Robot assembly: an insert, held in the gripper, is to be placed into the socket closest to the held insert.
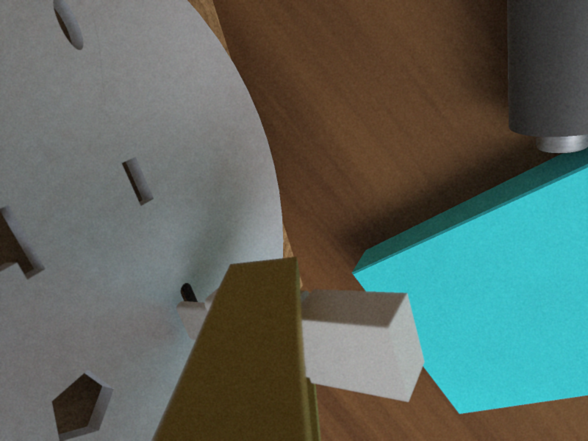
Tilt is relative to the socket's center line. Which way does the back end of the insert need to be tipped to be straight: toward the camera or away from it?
The back end needs to be tipped away from the camera.

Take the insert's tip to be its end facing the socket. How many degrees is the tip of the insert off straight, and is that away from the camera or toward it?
4°, away from the camera

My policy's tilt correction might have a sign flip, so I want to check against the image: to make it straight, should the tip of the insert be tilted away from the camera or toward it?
The tip should be tilted toward the camera.

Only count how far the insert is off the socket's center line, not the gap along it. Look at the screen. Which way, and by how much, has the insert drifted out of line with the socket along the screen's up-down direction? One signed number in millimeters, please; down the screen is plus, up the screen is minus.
+4.2 mm

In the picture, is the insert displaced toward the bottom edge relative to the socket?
Yes

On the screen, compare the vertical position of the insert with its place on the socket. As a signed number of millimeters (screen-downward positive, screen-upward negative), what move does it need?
-4.2 mm

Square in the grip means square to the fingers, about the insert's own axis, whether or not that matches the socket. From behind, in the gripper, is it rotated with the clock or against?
with

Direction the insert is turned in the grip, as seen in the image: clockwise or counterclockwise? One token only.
clockwise

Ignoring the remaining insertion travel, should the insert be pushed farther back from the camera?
Yes.
